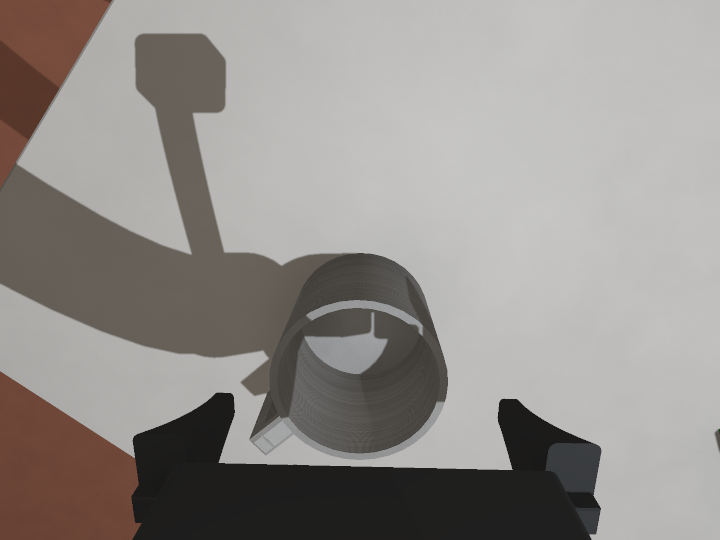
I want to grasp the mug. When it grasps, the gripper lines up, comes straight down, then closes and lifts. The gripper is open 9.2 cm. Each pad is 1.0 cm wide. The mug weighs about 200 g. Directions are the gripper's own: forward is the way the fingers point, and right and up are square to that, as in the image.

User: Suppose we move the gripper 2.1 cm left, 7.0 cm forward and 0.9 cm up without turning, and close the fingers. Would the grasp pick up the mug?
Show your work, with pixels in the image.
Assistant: Open fingertips: [229, 308] and [419, 311]
Their height above the table: 5.1 cm
Way in: a finger hits the mug at [428, 330].
Answer: No

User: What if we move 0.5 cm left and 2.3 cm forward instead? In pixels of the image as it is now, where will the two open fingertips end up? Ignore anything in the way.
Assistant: [237, 371] and [470, 376]

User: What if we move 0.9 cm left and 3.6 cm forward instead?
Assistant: [235, 357] and [455, 361]

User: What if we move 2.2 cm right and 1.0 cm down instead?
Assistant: [297, 430] and [557, 436]

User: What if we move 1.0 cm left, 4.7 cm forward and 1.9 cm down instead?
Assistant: [243, 384] and [446, 389]
